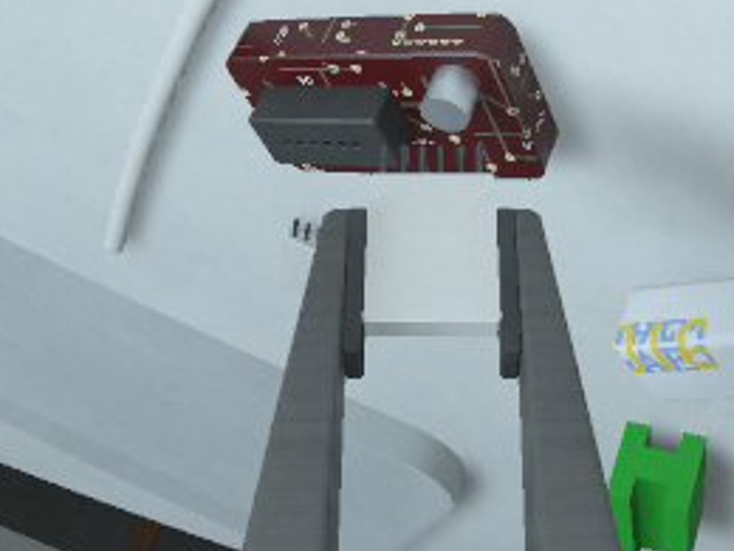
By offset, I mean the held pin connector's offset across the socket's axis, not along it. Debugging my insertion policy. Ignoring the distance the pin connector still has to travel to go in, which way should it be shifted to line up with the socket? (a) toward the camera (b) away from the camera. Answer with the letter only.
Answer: b

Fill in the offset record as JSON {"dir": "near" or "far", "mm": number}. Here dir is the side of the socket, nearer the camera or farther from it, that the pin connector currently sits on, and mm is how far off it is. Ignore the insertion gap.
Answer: {"dir": "near", "mm": 22.9}

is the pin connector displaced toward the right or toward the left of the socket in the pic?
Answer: toward the right

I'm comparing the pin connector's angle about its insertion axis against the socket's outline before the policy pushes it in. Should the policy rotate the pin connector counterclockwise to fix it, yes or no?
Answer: Yes.

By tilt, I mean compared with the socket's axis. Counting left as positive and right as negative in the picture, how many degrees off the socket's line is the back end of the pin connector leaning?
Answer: -16°

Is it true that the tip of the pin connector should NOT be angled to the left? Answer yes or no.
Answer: yes

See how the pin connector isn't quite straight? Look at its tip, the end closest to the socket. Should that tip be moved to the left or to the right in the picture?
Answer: Right

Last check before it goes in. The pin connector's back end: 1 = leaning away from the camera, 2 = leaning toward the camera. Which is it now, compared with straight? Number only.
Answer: 2

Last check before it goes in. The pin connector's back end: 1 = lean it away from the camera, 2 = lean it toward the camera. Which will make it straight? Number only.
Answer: 1
